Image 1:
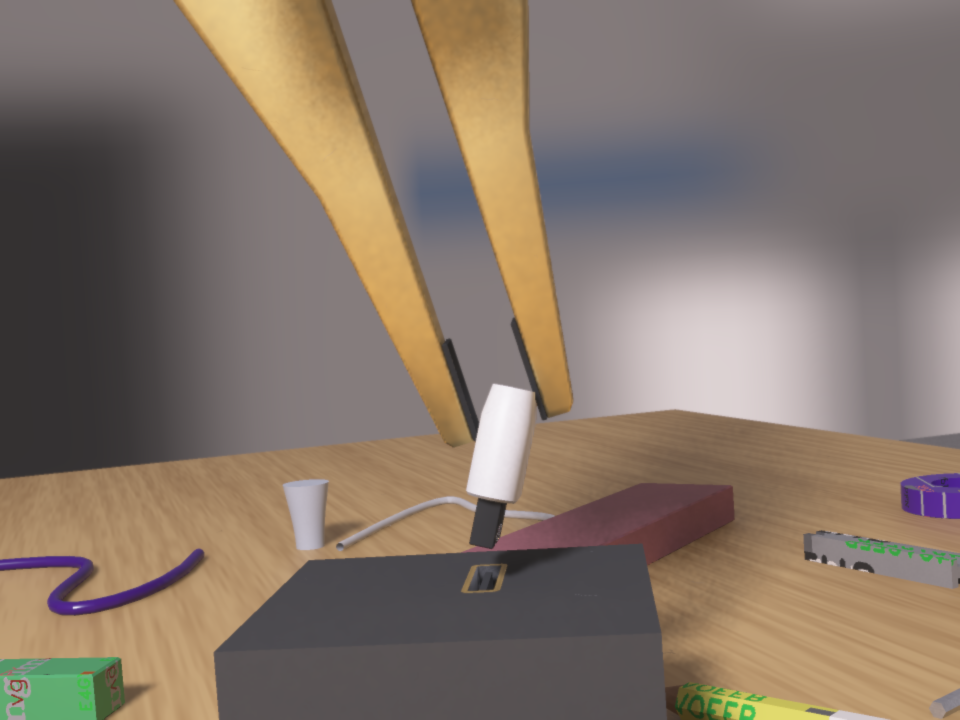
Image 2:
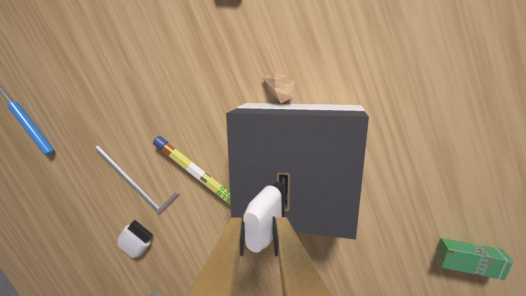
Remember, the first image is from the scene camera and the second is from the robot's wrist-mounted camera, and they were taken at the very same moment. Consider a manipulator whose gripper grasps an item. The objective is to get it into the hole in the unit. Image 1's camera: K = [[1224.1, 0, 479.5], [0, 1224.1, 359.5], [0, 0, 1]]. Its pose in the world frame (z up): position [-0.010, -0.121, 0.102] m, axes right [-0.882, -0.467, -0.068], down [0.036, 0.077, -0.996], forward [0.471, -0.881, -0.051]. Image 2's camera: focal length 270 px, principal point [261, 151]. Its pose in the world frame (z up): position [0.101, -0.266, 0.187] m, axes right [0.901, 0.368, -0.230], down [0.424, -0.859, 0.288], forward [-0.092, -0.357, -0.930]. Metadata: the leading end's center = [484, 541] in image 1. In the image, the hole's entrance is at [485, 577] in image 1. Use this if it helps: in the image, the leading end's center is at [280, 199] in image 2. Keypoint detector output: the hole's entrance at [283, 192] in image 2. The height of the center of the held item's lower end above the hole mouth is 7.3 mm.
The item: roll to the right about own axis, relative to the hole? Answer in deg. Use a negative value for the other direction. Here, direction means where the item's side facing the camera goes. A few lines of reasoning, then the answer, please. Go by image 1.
Across its leading end, its midline runs from [473, 538] to [496, 543]
Matched to the hole, that would run from [473, 538] to [496, 543]
So it's rolled about 0°
So: 0
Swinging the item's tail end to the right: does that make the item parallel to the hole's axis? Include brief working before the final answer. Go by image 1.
Leading end at [484, 541]
30 mm back along its center line: [514, 396]
If it were straight, that would be at [474, 394]
The difference has a component of 39.2 px to the right
At about 4.92 px/mm, that's 39.2 / 4.92 = 8.0 mm
Its tail end leans asin(8.0 / 30) = 15° that way, so its leading end points to the left
So: No
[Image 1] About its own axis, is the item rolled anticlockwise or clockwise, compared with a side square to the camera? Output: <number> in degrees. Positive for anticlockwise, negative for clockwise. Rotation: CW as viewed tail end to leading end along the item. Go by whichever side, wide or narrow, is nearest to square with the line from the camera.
-3
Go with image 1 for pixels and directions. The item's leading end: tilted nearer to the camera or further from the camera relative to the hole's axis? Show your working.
If it were straight, the item would be seen about 79° from end-on
It's seen about 83° from end-on
Its tail end leans 83 - 79 = 4° further from the camera, so its leading end points nearer to the camera
So: Nearer
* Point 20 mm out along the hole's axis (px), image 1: [478, 480]
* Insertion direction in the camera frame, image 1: [0.07, 1.00, 0.05]
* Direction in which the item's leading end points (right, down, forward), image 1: [-0.20, 0.98, -0.02]
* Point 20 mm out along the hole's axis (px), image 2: [277, 208]
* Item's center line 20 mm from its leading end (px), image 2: [263, 219]
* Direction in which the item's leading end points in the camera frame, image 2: [0.47, -0.36, 0.81]
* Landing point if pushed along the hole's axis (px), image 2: [282, 193]
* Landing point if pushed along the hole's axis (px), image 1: [487, 576]
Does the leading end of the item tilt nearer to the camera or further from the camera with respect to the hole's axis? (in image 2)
Nearer
